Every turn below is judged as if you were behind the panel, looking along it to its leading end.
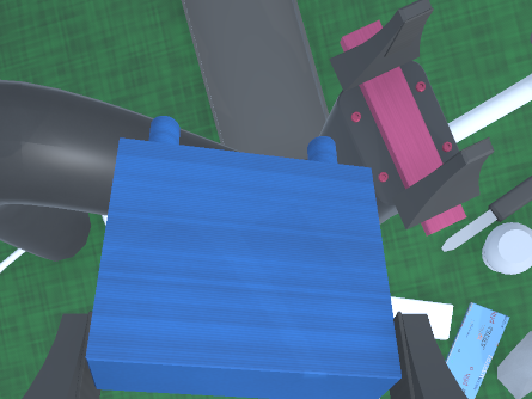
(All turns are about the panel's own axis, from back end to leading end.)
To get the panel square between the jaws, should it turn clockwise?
No
